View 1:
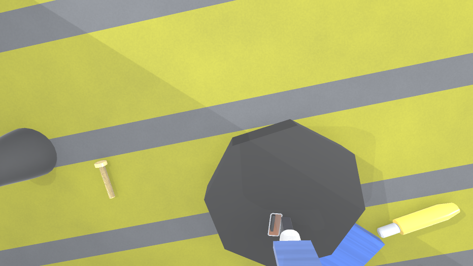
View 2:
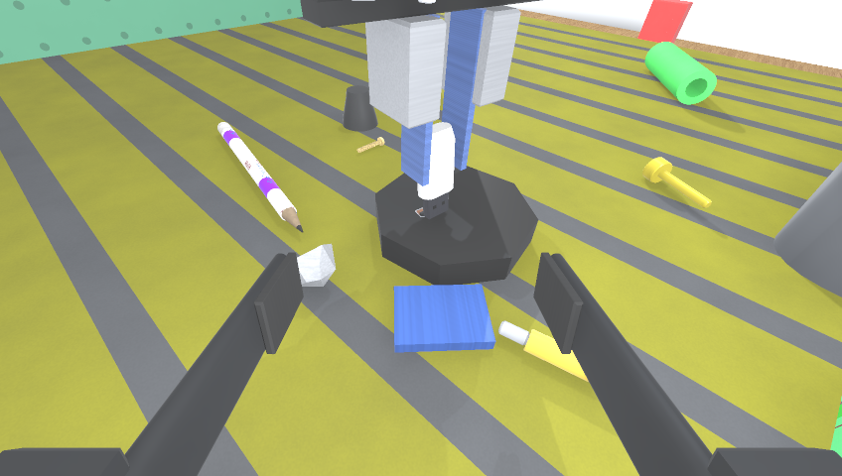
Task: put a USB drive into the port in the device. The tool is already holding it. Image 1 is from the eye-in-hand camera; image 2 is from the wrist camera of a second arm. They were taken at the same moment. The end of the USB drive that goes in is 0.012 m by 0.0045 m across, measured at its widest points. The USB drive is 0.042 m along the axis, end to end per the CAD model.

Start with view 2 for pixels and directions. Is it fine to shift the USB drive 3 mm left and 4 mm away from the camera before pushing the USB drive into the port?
Not yet. Swing the USB drive's rear end 4° right and 2° towards the camera, pivoting on its leading end. Twist it 5° clockwise, as seen from its rear end. Then make that move, and push it straight in.
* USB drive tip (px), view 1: (285, 226)
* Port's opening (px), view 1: (275, 224)
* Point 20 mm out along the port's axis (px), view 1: (283, 255)
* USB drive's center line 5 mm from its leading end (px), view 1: (286, 233)
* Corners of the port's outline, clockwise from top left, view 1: (271, 213), (281, 214), (278, 235), (268, 234)
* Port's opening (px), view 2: (429, 209)
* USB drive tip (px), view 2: (435, 212)
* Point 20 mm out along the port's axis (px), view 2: (432, 174)
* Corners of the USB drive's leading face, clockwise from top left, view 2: (423, 215), (442, 206), (448, 210), (429, 220)
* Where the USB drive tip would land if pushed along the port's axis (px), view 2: (435, 215)
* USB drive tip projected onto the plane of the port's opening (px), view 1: (284, 224)
